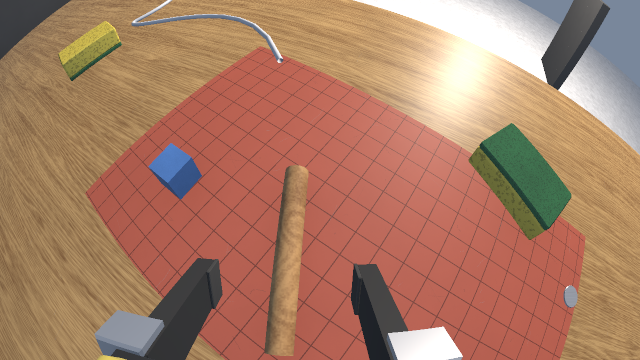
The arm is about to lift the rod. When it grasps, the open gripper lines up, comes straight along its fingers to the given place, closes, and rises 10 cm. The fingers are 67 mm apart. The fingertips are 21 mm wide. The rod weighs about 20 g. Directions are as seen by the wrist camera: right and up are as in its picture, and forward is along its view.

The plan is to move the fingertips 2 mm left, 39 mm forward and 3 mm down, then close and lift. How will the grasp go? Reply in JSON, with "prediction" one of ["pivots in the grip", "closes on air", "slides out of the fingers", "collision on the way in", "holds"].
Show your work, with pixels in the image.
Open fingertips: (238, 261) and (342, 264)
Their height above the table: 16 mm
Way in: clear.
The fingers overlap it by 11 mm from their tips.
Width at the pads: 17 mm
Once gripped, the pads press on it about 5° from head-on.
Weight: about 20 g
Center of mass: (287, 255)
The pads can hold that.
Answer: {"prediction": "holds"}

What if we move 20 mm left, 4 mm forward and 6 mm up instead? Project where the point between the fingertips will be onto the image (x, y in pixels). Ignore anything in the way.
(248, 265)

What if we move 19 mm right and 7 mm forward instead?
(323, 277)
